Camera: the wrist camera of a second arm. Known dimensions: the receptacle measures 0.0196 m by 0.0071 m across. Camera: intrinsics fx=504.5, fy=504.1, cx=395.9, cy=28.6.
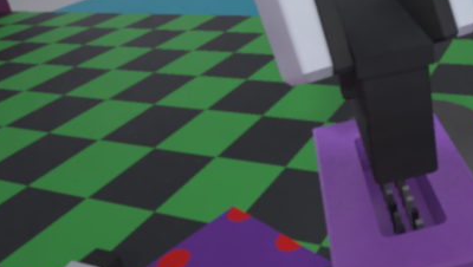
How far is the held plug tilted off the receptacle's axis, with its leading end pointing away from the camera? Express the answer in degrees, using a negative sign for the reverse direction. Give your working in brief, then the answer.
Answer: If it were straight, the held plug would be seen about 58° from end-on
It's seen about 58° from end-on
Its top leans 58 - 58 = 0°
Final answer: 0
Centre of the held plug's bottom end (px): (388, 131)
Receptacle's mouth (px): (394, 174)
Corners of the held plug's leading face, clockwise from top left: (348, 100), (396, 90), (440, 173), (376, 188)
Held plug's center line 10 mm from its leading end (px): (377, 52)
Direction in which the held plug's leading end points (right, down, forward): [0.11, 0.93, 0.35]
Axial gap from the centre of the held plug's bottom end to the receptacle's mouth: 5.9 mm
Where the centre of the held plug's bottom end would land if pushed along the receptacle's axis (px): (393, 174)
